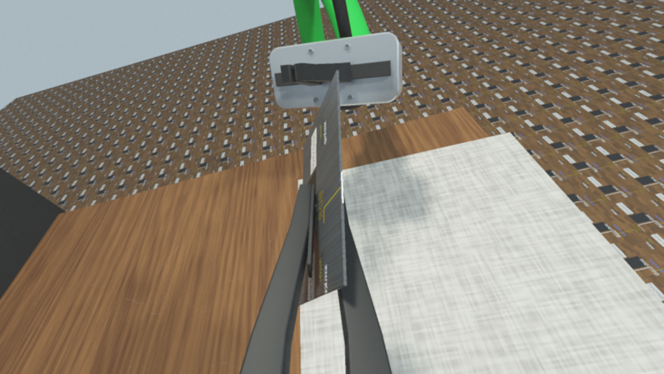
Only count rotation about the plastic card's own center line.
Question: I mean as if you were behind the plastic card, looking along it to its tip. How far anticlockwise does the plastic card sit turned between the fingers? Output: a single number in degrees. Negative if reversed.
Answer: -19

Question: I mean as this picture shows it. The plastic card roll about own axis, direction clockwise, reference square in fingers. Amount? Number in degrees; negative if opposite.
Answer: 19

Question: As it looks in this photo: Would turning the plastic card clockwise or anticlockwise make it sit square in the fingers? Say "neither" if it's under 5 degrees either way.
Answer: anticlockwise

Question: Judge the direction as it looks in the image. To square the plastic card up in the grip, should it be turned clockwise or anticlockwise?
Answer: anticlockwise

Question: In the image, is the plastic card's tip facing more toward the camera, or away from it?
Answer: away
